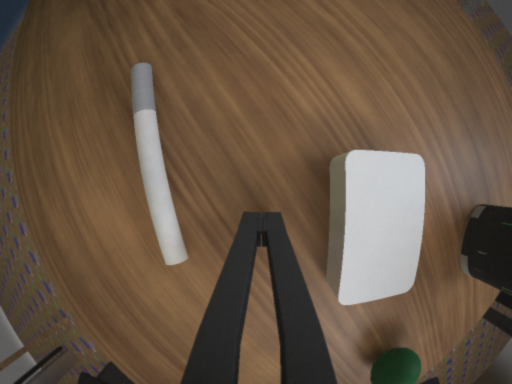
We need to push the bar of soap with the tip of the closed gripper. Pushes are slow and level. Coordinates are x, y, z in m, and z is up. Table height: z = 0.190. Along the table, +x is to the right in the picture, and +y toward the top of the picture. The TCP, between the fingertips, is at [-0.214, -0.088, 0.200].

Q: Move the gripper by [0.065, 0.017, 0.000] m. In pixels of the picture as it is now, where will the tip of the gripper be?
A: [366, 191]

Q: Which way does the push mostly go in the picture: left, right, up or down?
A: right

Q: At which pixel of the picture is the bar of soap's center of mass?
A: [377, 226]

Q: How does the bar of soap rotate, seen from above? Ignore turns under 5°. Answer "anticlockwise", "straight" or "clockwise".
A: clockwise
